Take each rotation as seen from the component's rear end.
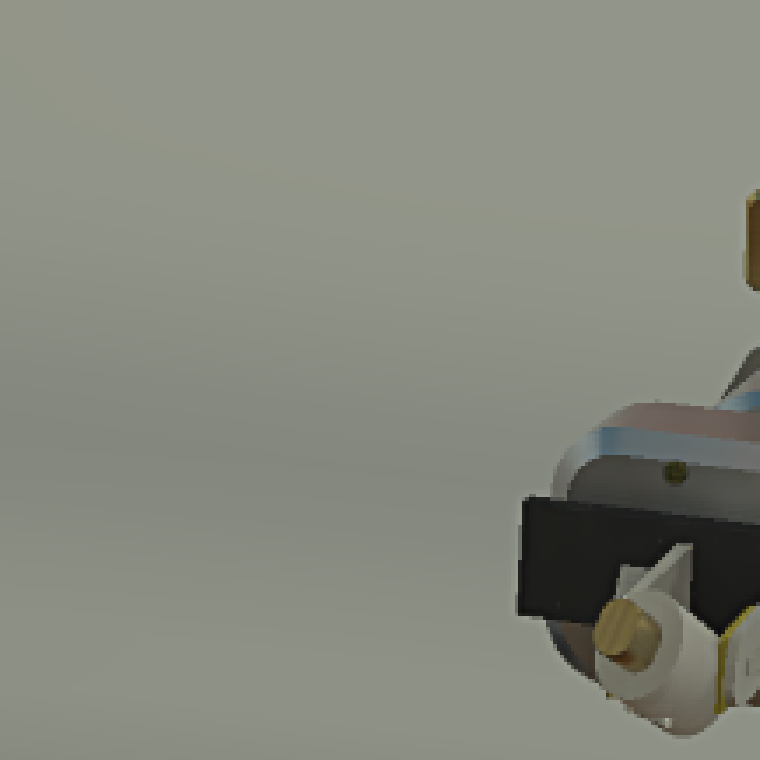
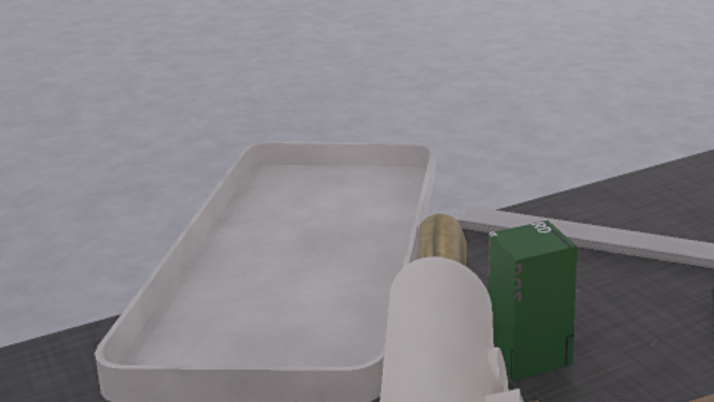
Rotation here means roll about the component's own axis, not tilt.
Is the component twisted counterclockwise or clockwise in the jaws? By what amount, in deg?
counterclockwise, 14°
